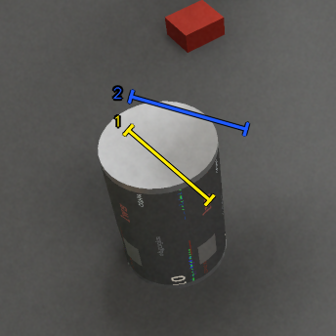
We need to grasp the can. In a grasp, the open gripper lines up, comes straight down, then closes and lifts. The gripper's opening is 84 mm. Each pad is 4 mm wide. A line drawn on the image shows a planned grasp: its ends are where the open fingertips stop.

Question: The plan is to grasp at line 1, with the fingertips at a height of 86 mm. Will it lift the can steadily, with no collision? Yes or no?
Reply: Yes
